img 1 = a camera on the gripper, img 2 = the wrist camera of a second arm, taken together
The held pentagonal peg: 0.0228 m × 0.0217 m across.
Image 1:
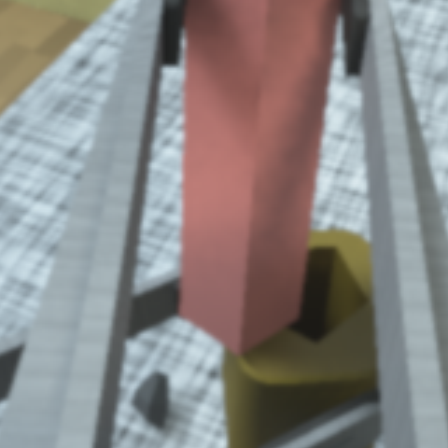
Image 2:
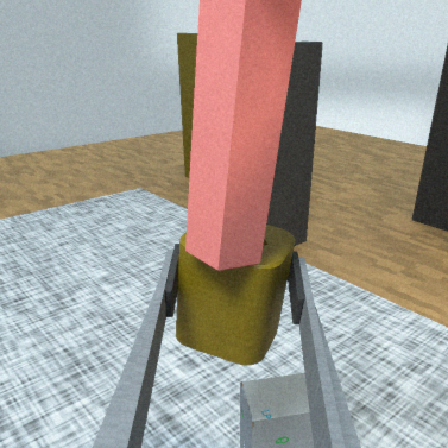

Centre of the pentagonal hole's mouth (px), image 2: (233, 235)
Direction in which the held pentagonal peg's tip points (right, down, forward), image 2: [-0.12, 0.84, 0.52]
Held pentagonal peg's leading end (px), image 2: (224, 253)
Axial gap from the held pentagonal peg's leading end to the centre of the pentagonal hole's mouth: 0.0002 m
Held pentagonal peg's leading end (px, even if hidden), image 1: (239, 303)
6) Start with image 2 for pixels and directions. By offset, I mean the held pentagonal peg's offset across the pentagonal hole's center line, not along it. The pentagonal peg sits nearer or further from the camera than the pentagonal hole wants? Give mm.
Nearer, 14.1 mm.
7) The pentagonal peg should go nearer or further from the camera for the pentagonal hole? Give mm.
Further, 14.1 mm.
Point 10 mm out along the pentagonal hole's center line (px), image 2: (236, 207)
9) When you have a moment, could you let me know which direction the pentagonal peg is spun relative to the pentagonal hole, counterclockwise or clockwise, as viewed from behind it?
Clockwise
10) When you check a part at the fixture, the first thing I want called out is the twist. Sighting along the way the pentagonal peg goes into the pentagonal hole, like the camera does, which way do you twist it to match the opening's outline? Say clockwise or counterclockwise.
counterclockwise
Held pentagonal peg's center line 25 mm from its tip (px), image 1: (245, 221)
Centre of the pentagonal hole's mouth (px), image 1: (308, 288)
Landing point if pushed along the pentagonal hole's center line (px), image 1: (239, 303)
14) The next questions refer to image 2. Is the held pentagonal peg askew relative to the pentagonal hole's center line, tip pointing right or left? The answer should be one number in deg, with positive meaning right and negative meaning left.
0
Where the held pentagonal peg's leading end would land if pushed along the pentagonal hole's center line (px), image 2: (224, 254)
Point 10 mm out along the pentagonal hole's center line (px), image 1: (312, 257)
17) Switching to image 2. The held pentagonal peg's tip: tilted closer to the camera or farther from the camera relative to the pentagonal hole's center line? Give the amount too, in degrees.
0°
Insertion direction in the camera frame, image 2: [-0.12, 0.84, 0.53]
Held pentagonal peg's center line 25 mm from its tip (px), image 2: (232, 174)
